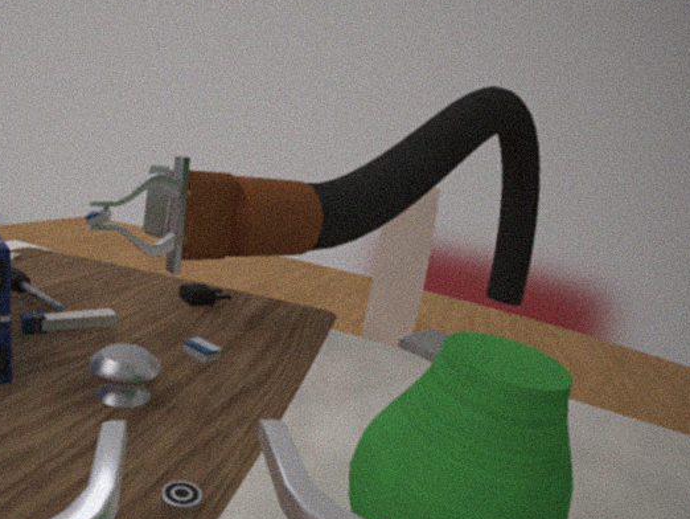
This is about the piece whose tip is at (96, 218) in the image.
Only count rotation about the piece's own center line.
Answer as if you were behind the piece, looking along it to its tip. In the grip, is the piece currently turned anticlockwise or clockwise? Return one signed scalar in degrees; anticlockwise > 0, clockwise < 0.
-28
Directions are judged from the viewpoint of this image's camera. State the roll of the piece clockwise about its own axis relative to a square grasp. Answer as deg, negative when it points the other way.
-28
